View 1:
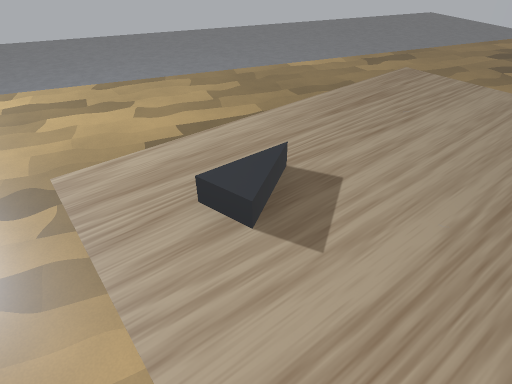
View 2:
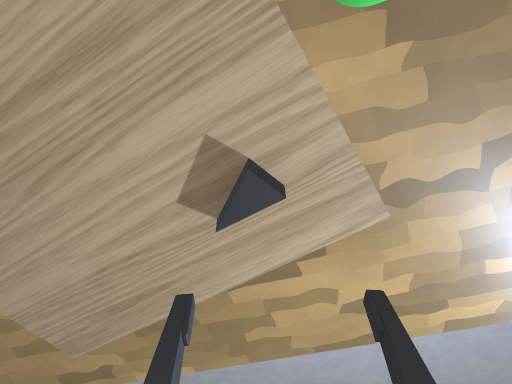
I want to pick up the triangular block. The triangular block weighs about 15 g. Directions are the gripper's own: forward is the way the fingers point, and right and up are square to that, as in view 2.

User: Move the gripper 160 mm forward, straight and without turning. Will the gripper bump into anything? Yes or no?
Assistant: Yes

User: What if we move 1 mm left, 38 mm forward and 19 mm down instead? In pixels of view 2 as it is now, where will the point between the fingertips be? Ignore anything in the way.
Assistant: [272, 263]

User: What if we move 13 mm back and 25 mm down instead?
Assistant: [280, 360]

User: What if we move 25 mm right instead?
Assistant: [338, 296]
